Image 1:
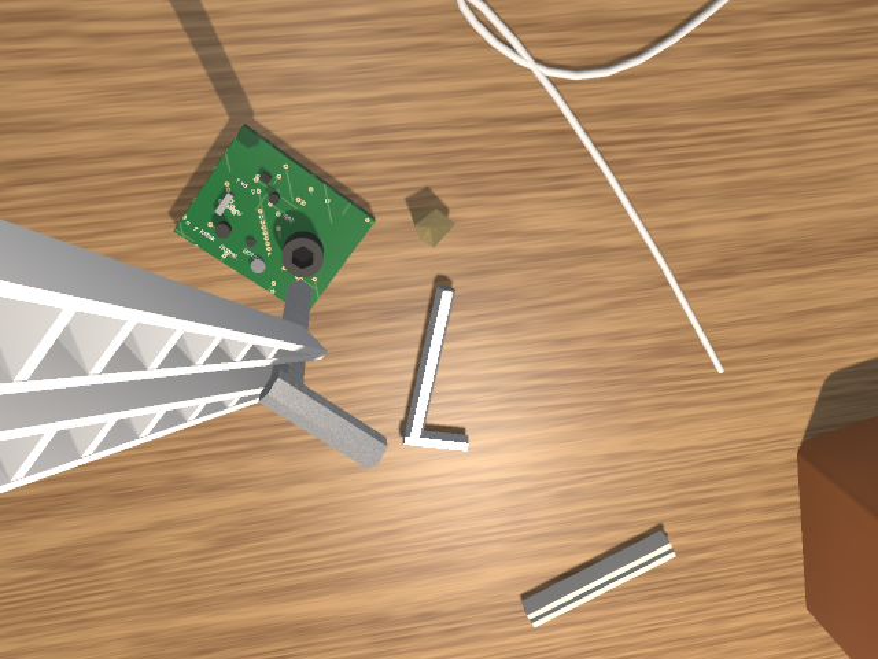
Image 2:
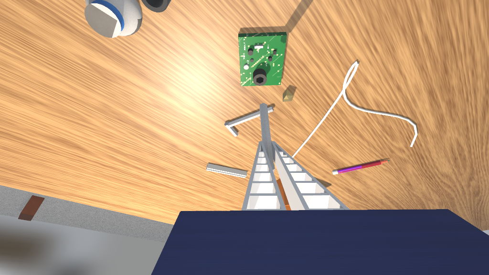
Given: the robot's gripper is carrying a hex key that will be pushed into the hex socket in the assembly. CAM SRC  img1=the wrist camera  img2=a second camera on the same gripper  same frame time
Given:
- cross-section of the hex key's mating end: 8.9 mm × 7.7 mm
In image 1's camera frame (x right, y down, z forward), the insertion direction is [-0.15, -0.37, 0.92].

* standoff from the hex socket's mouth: 45.0 mm

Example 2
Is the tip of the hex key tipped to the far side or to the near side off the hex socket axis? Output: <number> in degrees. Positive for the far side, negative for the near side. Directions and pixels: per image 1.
0
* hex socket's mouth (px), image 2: (259, 80)
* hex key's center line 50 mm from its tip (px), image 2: (266, 142)
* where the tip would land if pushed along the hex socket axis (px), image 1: (304, 256)

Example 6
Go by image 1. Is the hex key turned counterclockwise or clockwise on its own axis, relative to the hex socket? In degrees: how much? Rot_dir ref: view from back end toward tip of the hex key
clockwise, 2°

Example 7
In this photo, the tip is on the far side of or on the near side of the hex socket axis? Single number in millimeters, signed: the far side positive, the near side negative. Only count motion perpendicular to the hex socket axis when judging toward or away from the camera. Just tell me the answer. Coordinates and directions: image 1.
-0.8

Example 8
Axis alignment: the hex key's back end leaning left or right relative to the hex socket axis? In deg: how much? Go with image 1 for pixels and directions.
0°
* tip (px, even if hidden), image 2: (263, 105)
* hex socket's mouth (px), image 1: (302, 257)
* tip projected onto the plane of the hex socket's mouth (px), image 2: (260, 80)
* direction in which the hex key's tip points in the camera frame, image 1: [-0.15, -0.36, 0.92]
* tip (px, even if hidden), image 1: (299, 291)
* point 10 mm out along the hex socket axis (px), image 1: (301, 264)
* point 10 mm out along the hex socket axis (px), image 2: (260, 85)
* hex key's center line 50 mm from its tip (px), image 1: (291, 349)

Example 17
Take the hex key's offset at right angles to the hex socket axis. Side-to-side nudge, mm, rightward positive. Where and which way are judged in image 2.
-0.9 mm
